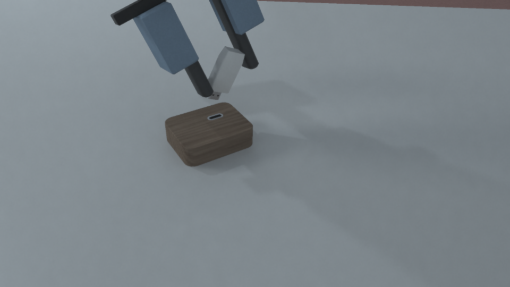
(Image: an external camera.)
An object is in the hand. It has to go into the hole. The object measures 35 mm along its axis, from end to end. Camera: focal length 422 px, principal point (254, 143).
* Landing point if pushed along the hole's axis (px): (213, 109)
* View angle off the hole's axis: 57°
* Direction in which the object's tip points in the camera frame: [-0.43, 0.79, 0.43]
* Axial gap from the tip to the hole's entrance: 8 mm
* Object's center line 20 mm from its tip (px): (225, 71)
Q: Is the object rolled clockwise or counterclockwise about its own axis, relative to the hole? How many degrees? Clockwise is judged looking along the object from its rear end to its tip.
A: Can't tell exactly from this view: probably between 14° clockwise and 19° counterclockwise. I'd look again from closer, or from another side.
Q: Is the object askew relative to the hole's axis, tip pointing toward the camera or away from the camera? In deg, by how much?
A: 6° toward
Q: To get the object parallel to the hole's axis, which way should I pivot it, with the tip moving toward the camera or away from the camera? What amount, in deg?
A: 6° away
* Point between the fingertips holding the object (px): (228, 79)
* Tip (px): (212, 98)
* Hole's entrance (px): (215, 116)
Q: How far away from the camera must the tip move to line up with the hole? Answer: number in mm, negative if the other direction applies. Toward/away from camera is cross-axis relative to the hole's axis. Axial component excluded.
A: -8
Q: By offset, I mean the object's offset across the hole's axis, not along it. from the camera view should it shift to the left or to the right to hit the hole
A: to the right
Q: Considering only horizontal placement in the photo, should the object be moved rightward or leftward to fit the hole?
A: It should be moved rightward.
